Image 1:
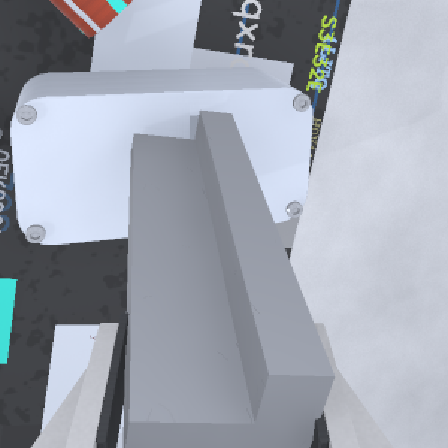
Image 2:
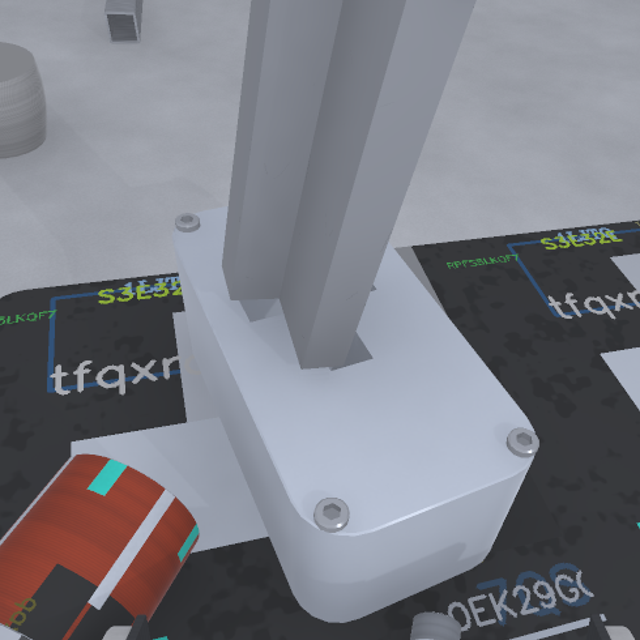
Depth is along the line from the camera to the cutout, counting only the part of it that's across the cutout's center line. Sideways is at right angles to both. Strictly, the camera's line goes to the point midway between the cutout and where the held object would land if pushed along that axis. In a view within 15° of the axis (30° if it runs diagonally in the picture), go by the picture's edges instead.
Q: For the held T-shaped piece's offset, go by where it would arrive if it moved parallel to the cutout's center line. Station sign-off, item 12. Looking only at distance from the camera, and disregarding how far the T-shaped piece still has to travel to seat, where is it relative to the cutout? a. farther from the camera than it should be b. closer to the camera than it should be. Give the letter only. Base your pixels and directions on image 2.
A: b
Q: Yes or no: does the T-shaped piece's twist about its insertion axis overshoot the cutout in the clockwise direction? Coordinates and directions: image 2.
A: Yes
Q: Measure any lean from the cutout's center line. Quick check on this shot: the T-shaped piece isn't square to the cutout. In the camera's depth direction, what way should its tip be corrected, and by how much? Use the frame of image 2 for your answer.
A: Toward the camera, 4°
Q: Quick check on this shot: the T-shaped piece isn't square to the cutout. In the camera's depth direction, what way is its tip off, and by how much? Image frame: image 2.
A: Away from the camera, 4°
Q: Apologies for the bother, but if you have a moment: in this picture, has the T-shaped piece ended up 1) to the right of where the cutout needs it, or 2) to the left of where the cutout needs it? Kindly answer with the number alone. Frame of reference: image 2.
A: 2
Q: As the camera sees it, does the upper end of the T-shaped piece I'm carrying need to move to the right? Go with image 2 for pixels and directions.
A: No
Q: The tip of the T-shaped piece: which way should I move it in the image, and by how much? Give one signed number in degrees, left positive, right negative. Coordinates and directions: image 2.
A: -10°
